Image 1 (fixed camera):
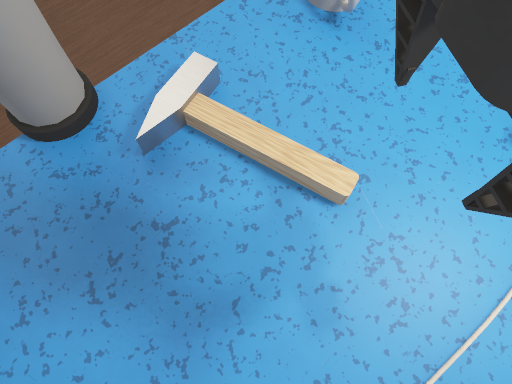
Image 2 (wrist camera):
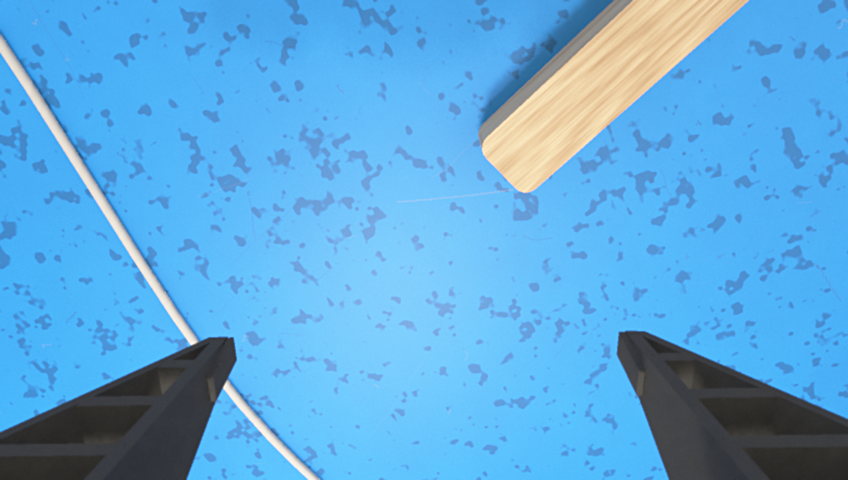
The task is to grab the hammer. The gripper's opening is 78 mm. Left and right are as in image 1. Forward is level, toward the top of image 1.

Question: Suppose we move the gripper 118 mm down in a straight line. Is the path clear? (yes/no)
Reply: yes
